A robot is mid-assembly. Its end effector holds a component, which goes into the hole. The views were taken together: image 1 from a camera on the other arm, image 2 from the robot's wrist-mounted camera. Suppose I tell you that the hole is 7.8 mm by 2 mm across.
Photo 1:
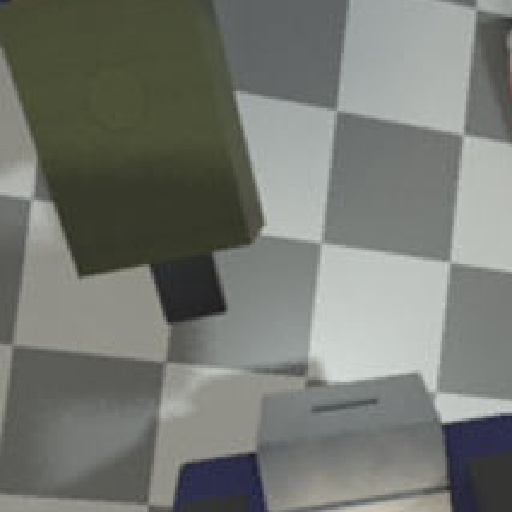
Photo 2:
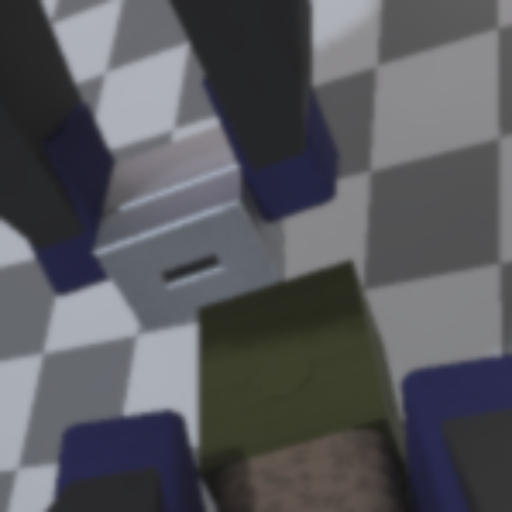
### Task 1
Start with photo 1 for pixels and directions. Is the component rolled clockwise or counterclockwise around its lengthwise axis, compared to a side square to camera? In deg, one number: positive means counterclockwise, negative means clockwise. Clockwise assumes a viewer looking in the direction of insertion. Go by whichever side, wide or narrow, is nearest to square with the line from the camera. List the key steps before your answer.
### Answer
Across its leading end, its midline runs from [167, 323] to [228, 311]
Square to the camera, that would run from [166, 325] to [228, 309]
So it's rolled about 15° clockwise
So: -15

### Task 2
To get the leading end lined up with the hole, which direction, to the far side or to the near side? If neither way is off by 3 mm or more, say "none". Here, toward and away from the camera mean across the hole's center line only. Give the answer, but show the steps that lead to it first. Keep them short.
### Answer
Photo 1: leading end at [198, 317], hole at [344, 403]
Photo 2: leading end at [287, 286], hole at [190, 271]
Let g be the gap along the axis, d the offset away from photo 1's camera, and s the offset to the right in photo 1
s ≈ -14.7 mm
In photo 1 it looks 11.7 mm out along the axis: 0.92 g + 0.38 d + 0.03 s = 11.7
In photo 2 it looks 11.4 mm across the axis (right is positive): 0.59 d - 0.81 s = 11.4
Solving: g = 13.6 mm, d = -0.9 mm
So: none

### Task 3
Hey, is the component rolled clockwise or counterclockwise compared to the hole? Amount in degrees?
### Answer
4° clockwise

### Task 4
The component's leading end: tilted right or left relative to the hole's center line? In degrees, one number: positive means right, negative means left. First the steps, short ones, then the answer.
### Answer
Leading end at [198, 317]
30 mm back along its center line: [115, 24]
If it were straight, that would be at [135, 20]
The difference has a component of 20.1 px left
At about 10.63 px/mm, that's 20.1 / 10.63 = 1.9 mm
Its rear end leans asin(1.9 / 30) = 4° that way, so its leading end points right
So: 4
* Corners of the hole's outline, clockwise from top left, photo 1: [311, 405], [376, 395], [377, 402], [312, 411]
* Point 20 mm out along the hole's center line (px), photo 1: [320, 238]
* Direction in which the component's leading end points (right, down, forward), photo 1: [0.19, 0.92, 0.34]
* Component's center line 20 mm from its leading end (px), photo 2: [301, 400]
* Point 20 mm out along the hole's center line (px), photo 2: [179, 372]
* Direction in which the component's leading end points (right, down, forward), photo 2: [-0.07, -0.56, 0.82]
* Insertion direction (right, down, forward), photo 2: [-0.01, -0.58, 0.81]
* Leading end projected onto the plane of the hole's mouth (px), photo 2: [286, 222]
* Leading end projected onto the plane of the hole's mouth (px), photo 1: [221, 429]
